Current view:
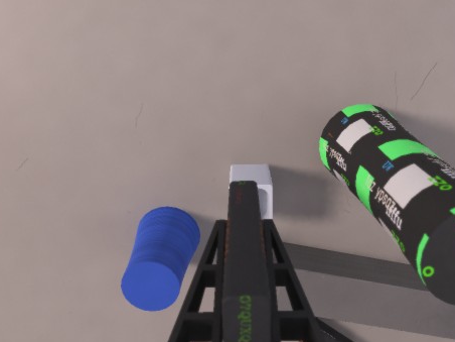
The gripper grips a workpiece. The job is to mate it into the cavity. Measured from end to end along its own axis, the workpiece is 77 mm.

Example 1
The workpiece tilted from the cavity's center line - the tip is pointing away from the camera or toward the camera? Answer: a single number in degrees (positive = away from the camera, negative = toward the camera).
0
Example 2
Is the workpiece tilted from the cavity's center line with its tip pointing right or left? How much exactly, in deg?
0 degrees
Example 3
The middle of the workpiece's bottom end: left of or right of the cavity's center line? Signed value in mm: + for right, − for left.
-3.6
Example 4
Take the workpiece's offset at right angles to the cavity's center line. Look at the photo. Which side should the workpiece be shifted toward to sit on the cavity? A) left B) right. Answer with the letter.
B
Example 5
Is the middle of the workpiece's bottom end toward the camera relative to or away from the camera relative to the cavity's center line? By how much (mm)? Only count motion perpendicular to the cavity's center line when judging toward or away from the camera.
23.2 mm toward
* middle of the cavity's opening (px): [251, 210]
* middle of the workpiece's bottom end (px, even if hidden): [243, 199]
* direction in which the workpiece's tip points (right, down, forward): [-0.01, -0.31, 0.95]
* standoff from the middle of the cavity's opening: 35.5 mm
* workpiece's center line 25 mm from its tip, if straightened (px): [244, 226]
